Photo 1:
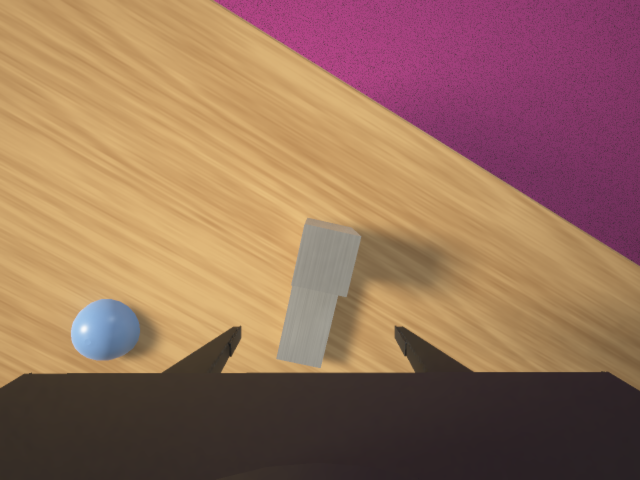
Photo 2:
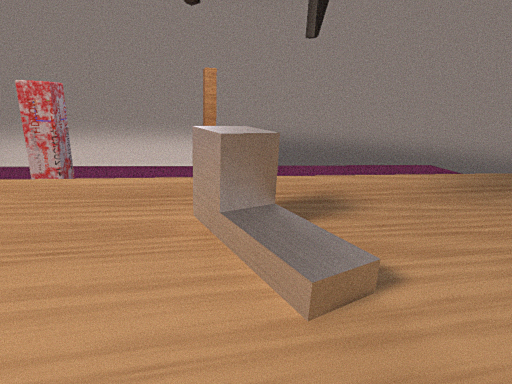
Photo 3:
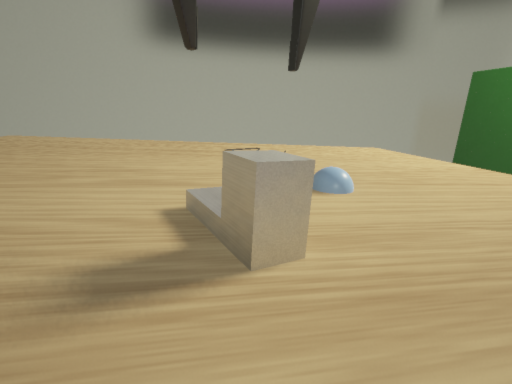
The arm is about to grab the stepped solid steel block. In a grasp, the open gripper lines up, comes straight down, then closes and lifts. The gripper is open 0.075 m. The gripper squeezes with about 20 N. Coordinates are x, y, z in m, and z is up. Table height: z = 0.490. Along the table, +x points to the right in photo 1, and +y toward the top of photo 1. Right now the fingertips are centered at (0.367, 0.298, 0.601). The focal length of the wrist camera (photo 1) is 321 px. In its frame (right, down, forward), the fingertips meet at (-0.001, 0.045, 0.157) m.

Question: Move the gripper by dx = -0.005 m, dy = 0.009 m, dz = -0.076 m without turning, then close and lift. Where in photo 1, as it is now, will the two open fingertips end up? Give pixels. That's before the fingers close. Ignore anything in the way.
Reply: (259, 274) and (362, 274)

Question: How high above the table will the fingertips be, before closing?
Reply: 0.035 m

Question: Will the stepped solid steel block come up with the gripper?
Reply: Yes.
